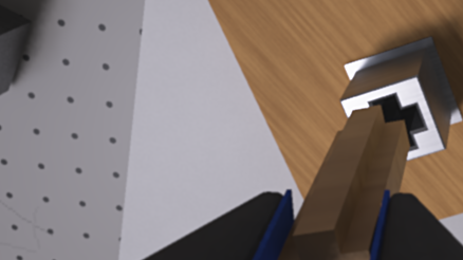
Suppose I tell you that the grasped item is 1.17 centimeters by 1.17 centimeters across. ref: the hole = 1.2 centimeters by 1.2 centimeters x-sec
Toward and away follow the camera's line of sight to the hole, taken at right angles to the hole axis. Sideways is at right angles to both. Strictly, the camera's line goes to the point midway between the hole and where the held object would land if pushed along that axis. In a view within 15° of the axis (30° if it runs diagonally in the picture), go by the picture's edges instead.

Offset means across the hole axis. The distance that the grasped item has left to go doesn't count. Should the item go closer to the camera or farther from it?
Farther
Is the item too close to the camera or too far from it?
Too close
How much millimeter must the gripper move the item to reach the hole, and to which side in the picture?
3 mm to the right
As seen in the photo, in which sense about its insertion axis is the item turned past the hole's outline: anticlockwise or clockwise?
clockwise
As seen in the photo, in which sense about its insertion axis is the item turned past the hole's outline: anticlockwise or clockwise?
clockwise
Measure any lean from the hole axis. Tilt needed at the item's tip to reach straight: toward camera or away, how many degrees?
Toward, 1.6°
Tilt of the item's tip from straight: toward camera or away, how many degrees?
Away, 1.6°
